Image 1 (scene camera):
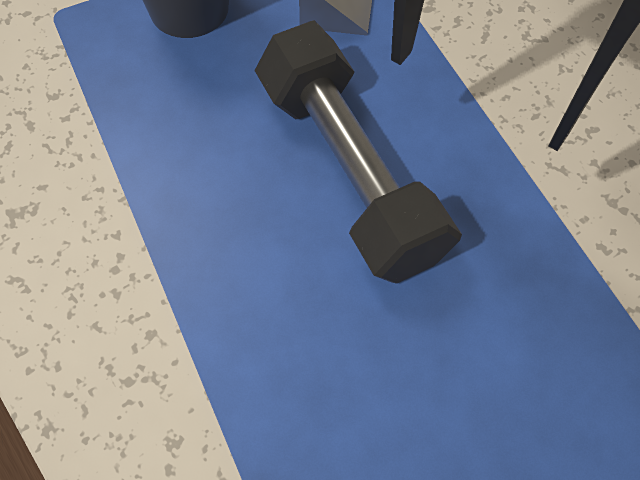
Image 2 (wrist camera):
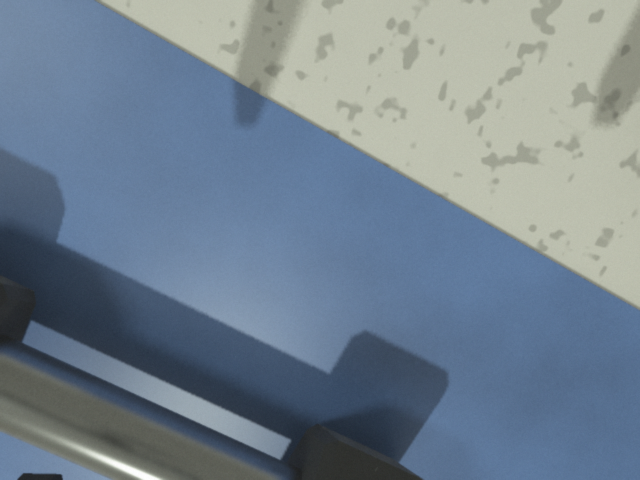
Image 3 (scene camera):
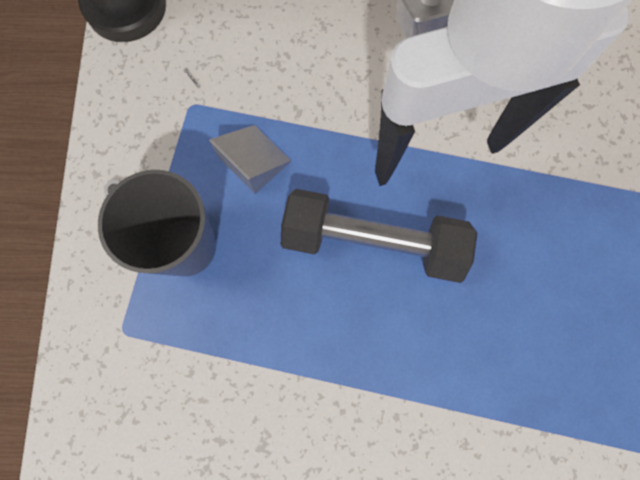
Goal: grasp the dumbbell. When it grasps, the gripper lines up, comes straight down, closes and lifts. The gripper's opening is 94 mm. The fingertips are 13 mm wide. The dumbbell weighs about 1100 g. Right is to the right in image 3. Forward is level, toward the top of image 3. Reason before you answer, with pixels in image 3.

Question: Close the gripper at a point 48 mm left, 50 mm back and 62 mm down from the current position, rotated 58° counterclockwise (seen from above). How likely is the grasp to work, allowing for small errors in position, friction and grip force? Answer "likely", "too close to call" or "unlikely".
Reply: Open fingertips: (361, 284) and (385, 191)
Their height above the table: 23 mm
Way in: clear.
The fingers overlap it by 16 mm from their tips.
Width at the pads: 24 mm
Once gripped, the pads press on it head-on.
Weight: about 1100 g
Center of mass: (376, 234), 2 mm horizontally from the middle of where it's gripped
The pads can hold that.
Answer: likely
